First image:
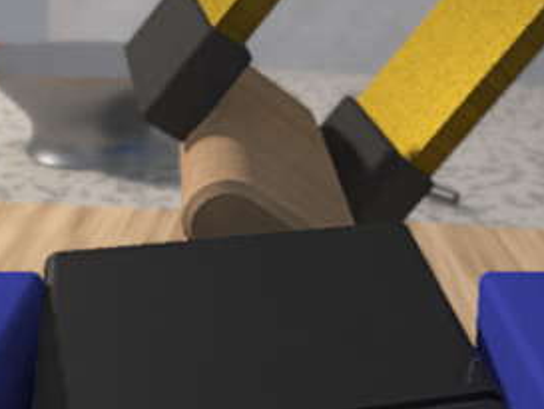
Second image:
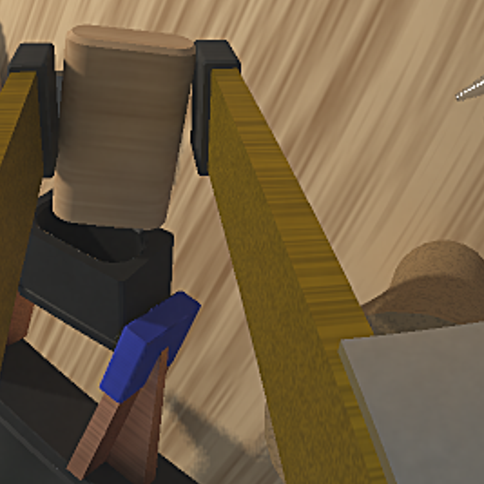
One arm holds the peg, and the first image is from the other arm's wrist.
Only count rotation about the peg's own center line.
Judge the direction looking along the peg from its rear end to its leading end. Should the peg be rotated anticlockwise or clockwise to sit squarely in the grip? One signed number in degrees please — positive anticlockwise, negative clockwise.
0
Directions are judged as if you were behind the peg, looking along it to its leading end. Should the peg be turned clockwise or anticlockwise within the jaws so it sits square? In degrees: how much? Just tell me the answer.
0 degrees
